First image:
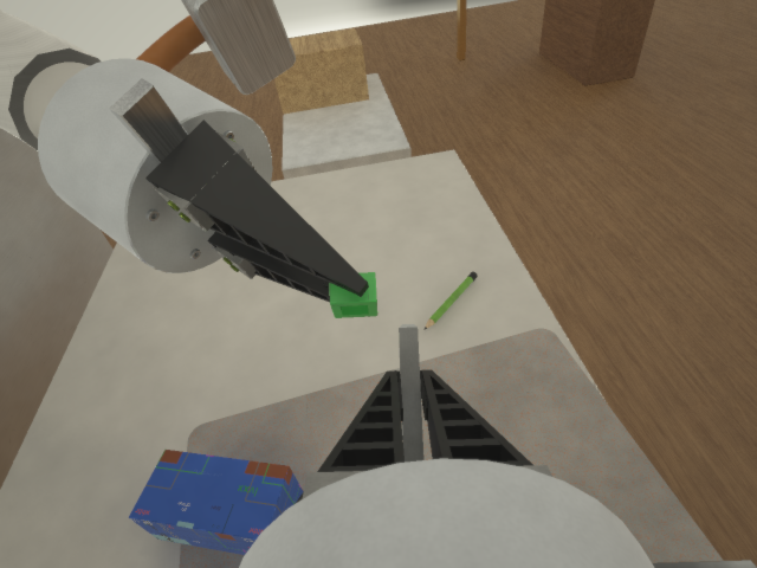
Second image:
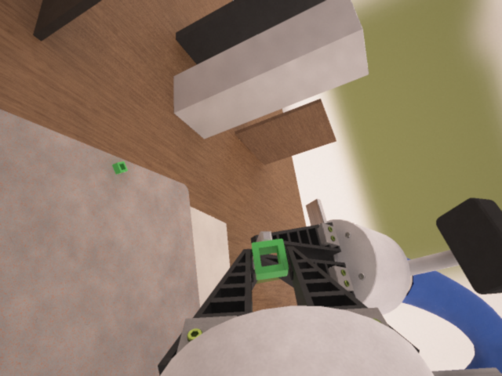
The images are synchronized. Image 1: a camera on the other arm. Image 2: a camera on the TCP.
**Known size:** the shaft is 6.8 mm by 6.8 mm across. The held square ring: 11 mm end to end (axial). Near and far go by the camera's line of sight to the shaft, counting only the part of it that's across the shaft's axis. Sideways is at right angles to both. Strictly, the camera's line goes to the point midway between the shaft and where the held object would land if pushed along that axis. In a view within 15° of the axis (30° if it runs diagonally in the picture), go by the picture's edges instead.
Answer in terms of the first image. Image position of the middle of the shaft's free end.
(407, 324)
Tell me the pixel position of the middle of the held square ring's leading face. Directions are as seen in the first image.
(354, 310)
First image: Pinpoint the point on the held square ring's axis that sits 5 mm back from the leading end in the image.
(354, 297)
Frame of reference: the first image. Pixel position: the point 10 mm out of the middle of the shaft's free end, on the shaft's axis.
(406, 297)
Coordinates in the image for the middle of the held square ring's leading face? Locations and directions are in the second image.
(269, 262)
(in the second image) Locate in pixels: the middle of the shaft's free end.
(266, 235)
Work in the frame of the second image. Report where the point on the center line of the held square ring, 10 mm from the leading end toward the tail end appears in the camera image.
(269, 256)
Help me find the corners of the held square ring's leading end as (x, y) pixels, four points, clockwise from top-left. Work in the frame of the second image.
(251, 250), (281, 246), (287, 275), (256, 280)
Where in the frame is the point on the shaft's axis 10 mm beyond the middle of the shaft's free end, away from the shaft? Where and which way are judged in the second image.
(270, 228)
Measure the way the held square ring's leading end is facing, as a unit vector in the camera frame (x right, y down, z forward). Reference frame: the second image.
[0.03, 0.53, 0.85]
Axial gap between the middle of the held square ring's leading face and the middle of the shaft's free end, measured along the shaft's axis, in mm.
6.3 mm
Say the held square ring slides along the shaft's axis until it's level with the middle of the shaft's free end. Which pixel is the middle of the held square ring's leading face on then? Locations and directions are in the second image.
(266, 266)
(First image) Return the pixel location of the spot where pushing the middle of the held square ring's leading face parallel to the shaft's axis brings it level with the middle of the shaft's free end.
(355, 327)
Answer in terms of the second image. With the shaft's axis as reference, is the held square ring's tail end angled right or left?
left
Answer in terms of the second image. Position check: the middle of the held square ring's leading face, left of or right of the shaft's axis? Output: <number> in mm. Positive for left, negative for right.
-8.4
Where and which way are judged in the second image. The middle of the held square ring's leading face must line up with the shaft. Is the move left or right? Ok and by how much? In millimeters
left, 8.4 mm
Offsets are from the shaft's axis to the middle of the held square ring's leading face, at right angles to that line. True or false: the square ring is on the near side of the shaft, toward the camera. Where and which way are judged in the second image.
True
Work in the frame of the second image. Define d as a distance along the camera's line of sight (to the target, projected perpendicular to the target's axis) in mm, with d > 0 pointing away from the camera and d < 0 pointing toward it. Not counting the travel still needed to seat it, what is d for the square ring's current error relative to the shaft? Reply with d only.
-17.7
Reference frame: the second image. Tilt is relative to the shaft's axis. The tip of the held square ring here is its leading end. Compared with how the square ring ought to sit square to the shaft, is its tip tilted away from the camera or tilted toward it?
Away from the camera
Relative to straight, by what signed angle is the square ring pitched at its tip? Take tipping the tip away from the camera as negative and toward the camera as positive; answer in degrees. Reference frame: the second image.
-7°
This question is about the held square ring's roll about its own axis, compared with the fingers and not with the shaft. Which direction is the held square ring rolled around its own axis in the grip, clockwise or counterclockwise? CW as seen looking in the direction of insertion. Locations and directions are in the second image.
counterclockwise
